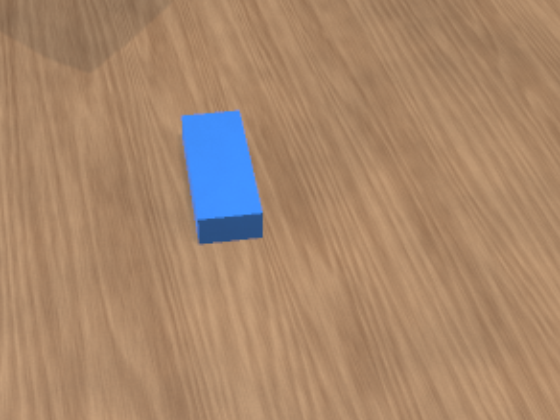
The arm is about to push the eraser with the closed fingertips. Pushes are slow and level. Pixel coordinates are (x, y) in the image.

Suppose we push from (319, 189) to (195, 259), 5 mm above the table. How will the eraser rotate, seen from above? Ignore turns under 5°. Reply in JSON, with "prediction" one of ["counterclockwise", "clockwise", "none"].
{"prediction": "clockwise"}
